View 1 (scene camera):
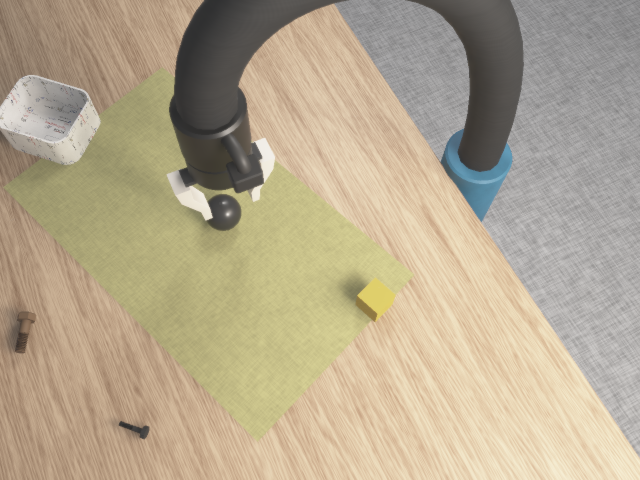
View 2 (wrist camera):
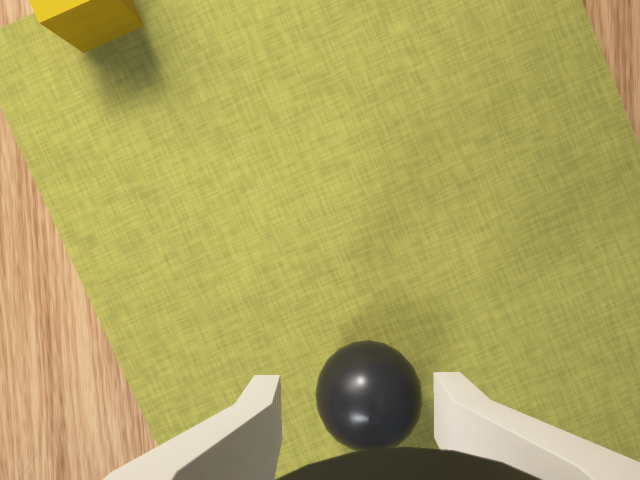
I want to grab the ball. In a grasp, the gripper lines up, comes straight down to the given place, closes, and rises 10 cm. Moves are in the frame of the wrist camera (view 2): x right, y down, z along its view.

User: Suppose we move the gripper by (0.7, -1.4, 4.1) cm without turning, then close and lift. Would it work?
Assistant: No

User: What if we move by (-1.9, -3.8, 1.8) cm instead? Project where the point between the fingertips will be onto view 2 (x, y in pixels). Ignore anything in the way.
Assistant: (303, 287)

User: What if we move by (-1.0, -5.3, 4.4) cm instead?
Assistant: (325, 246)

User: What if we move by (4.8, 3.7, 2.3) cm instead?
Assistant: (476, 479)

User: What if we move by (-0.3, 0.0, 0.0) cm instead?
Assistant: (348, 406)

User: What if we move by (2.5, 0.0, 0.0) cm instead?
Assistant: (431, 406)

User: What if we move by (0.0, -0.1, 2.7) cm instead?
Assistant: (351, 379)
